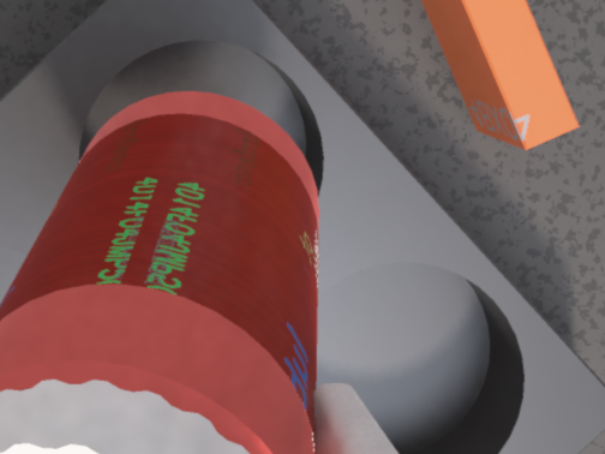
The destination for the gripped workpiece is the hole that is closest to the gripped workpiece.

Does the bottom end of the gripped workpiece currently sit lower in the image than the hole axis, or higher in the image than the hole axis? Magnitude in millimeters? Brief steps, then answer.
Leading end at [195, 201], hole at [201, 162]
Gap along the axis ≈ 27.5 mm
Pushed straight in, it lands at [187, 178]
Its miss has a component of 15.9 px down in the image
Scale that way ≈ 3.82 px/mm
Offset = 15.9 / 3.82 = 4.2 mm
So: Lower, 4.2 mm
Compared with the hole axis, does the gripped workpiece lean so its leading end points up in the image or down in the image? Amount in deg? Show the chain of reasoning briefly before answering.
Leading end at [195, 201]
50 mm back along its center line: [162, 325]
If it were straight, that would be at [217, 259]
The difference has a component of 70.0 px down in the image
At about 5.38 px/mm, that's 70.0 / 5.38 = 13.0 mm
Its tail end leans asin(13.0 / 50) = 15° that way, so its leading end points up in the image
So: Up, 15°
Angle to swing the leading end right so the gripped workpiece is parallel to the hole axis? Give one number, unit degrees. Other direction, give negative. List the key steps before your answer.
Leading end at [195, 201]
50 mm back along its center line: [162, 325]
If it were straight, that would be at [217, 259]
The difference has a component of 54.3 px left
At about 5.44 px/mm, that's 54.3 / 5.44 = 10.0 mm
Its tail end leans asin(10.0 / 50) = 12° that way, so its leading end points right
So: -12
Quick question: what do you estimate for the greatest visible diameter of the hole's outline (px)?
245 px
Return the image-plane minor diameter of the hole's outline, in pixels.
242 px
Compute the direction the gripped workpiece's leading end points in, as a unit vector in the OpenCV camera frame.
[0.19, -0.30, 0.93]
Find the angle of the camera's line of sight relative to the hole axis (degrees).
11°
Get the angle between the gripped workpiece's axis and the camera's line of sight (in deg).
28°
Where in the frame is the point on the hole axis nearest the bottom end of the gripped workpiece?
[211, 183]
